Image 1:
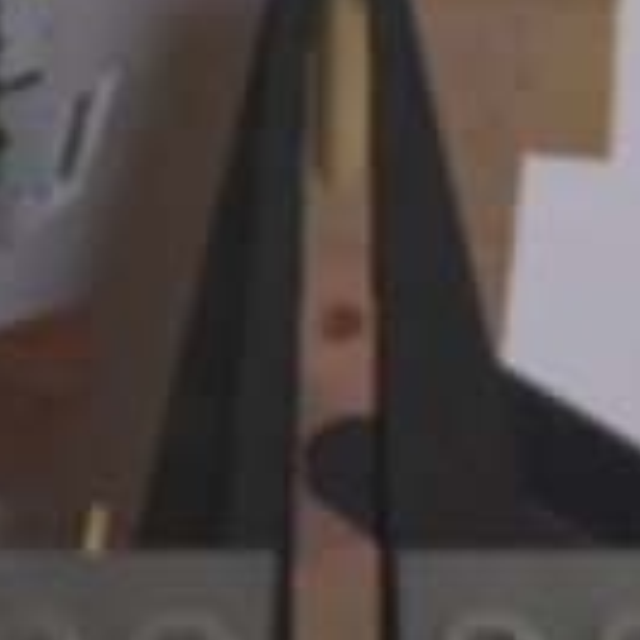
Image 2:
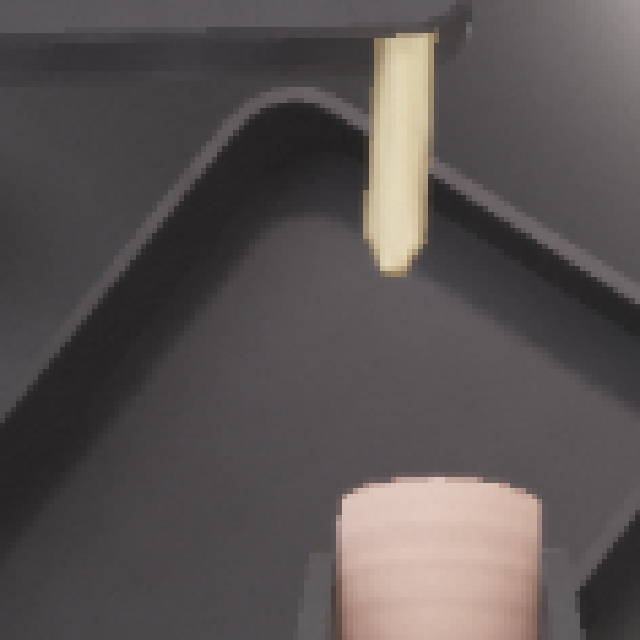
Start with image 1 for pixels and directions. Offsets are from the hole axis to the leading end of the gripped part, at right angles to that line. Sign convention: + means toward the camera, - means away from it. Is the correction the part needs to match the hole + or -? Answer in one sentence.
The correction is -.
